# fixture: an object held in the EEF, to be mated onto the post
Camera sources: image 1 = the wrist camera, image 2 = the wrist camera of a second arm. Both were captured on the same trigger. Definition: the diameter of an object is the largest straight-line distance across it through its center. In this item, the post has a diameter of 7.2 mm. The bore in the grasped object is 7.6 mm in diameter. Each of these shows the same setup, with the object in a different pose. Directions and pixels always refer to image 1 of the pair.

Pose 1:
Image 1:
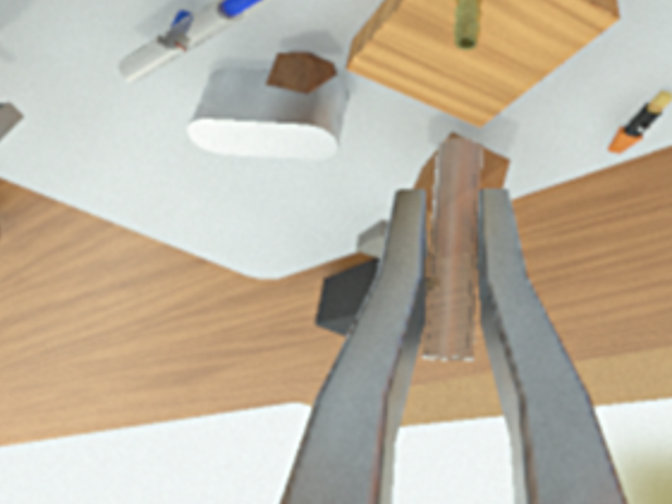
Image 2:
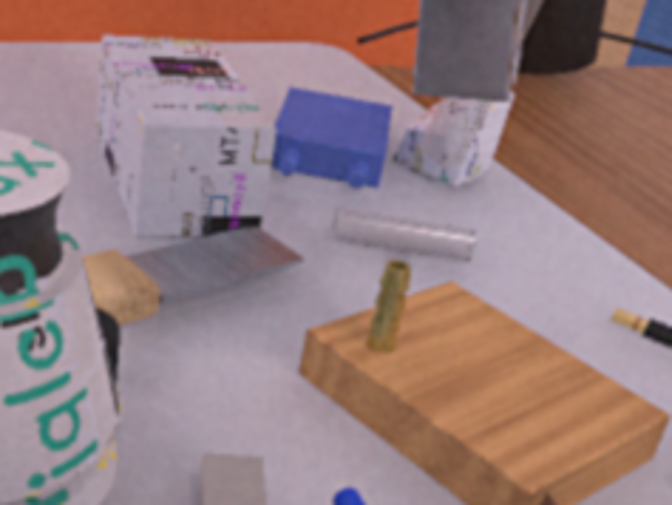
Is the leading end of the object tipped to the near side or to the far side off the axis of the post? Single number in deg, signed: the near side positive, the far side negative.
11.4
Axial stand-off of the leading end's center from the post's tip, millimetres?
28 mm

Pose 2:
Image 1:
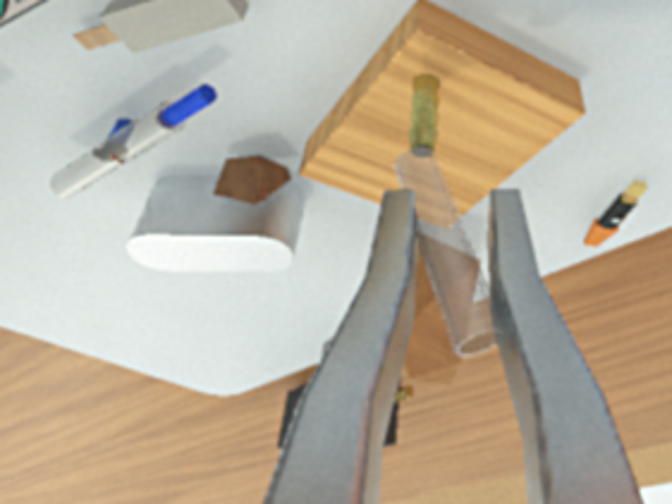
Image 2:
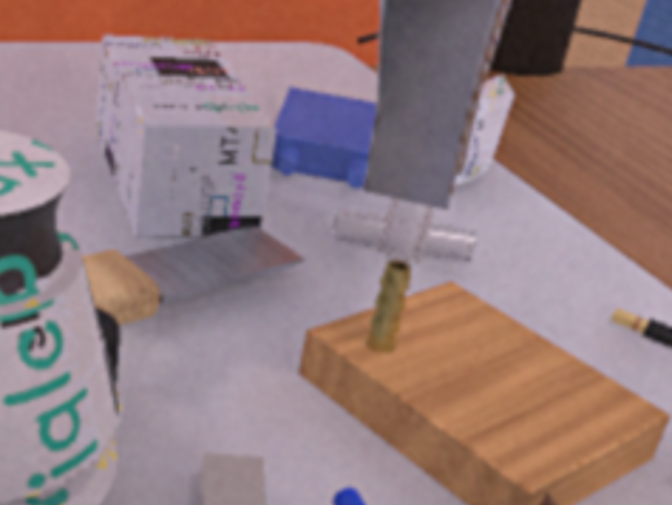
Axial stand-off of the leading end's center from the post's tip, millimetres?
3 mm

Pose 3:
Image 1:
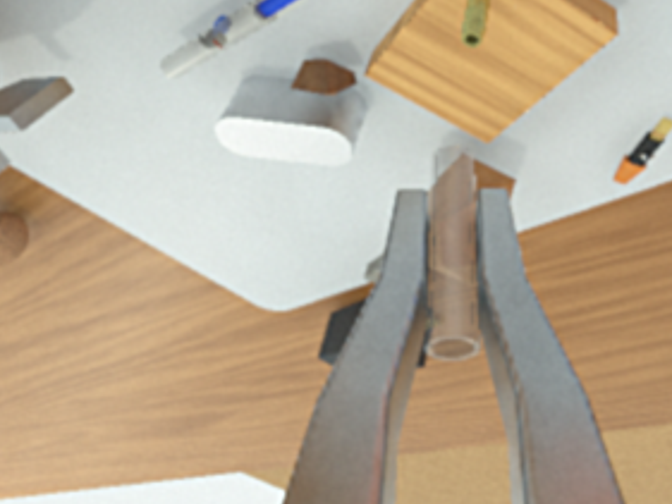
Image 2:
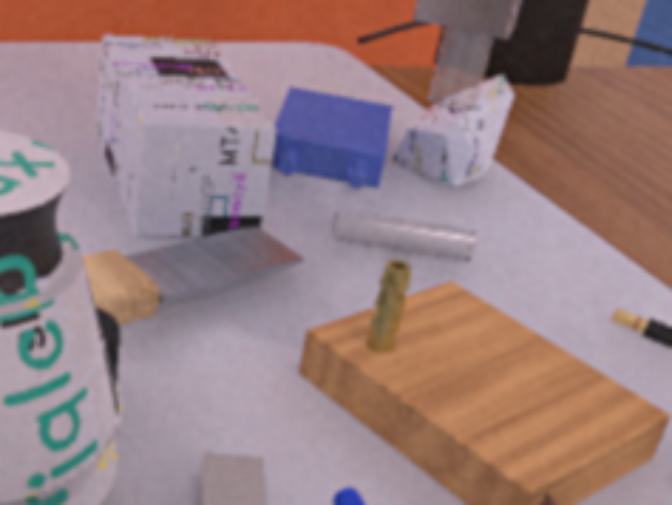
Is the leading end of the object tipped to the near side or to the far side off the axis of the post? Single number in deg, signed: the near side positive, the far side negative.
-1.4
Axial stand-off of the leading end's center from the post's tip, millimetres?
39 mm
